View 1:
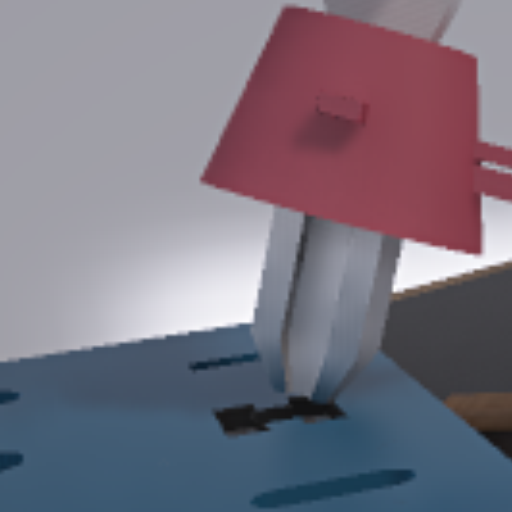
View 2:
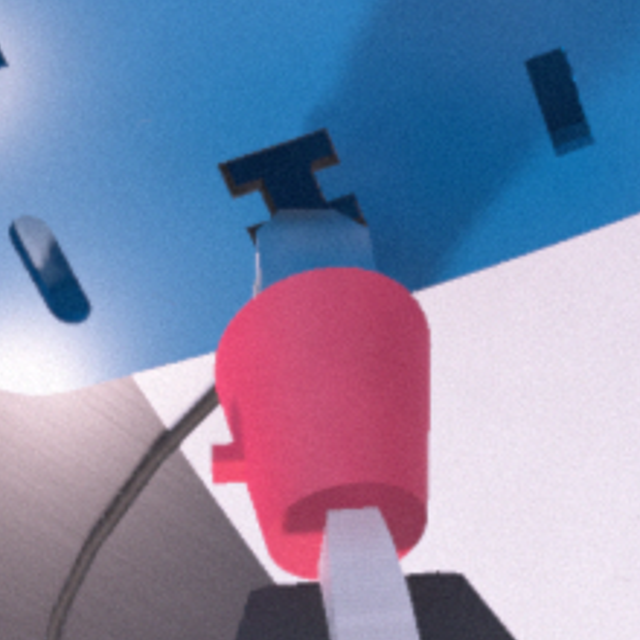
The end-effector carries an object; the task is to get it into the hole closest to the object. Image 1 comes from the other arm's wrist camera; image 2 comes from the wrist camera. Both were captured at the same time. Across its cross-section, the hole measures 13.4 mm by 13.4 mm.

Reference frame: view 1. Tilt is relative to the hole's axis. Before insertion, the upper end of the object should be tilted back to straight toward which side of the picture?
Left
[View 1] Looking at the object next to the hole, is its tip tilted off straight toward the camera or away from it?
Its tip is tilted off toward the camera.
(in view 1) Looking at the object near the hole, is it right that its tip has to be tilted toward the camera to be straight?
No
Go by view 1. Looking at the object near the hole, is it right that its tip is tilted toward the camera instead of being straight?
Yes
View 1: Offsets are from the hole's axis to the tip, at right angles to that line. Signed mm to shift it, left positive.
3.5 mm
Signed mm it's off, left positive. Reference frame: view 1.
-3.5 mm
